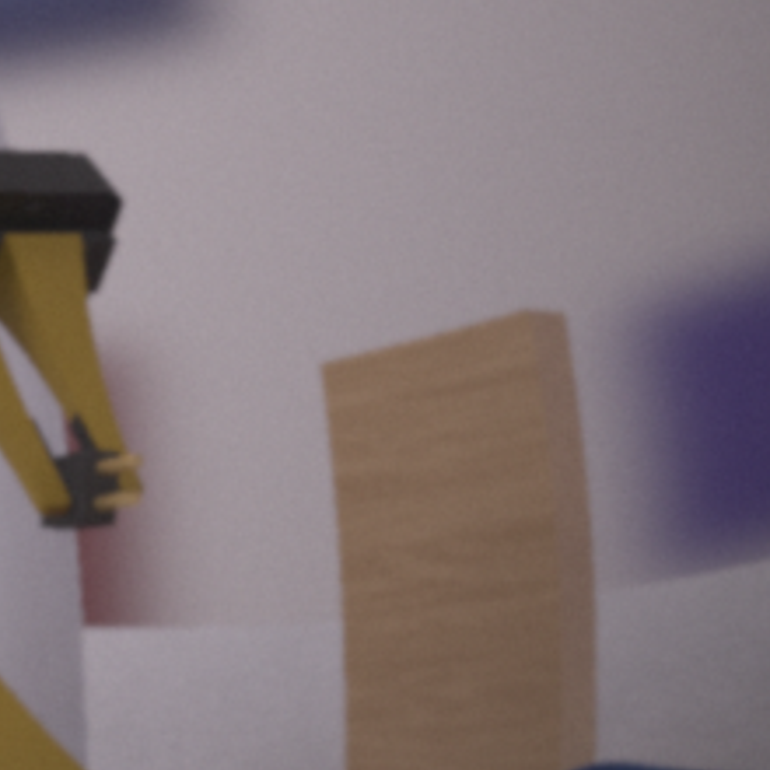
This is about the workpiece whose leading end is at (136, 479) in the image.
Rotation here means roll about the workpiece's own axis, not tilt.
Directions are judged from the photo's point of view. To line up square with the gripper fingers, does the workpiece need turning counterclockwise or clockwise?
Counterclockwise
